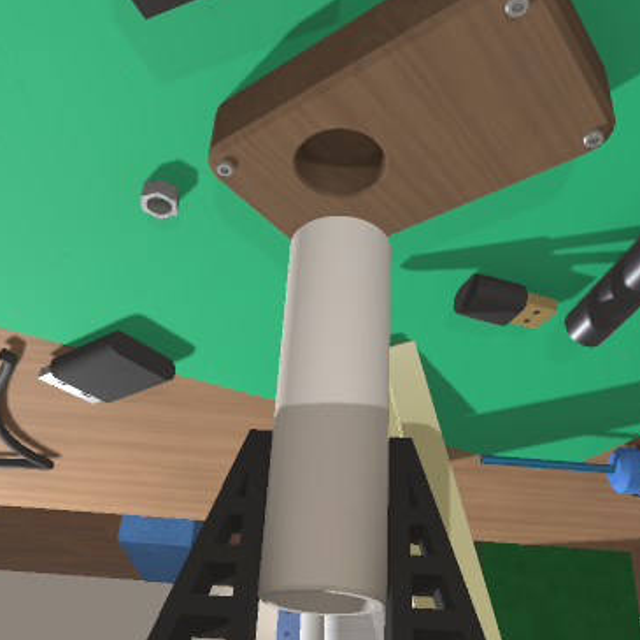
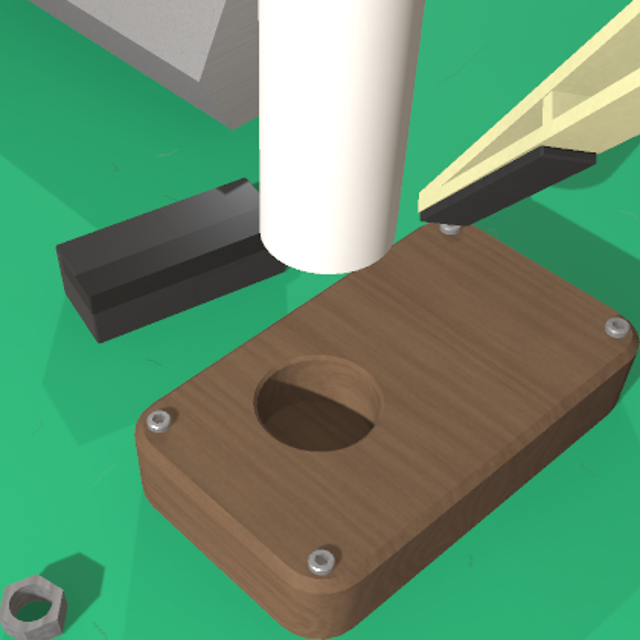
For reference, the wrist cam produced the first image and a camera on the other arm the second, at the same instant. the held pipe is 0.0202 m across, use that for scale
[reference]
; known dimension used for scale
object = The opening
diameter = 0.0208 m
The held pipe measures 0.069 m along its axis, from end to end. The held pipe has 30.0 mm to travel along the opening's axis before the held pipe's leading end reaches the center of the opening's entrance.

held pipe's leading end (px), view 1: [340, 249]
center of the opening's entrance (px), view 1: [340, 165]
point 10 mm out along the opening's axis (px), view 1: [338, 198]
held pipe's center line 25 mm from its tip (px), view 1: [334, 356]
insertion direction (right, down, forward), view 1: [0.06, -0.87, 0.49]
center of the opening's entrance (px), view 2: [318, 401]
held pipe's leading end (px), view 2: [327, 228]
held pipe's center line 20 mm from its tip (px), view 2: [334, 106]
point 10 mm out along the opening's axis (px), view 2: [321, 359]
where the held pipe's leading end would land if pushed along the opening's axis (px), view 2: [319, 370]
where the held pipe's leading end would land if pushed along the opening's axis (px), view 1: [346, 141]
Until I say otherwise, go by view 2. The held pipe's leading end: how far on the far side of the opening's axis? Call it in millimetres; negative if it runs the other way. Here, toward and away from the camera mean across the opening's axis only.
+7
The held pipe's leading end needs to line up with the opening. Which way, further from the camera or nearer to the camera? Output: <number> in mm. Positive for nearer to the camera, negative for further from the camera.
+7
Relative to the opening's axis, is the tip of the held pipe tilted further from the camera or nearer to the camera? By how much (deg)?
0°
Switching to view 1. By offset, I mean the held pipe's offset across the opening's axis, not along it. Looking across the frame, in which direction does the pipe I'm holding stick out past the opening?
To the right.
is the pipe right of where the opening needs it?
yes
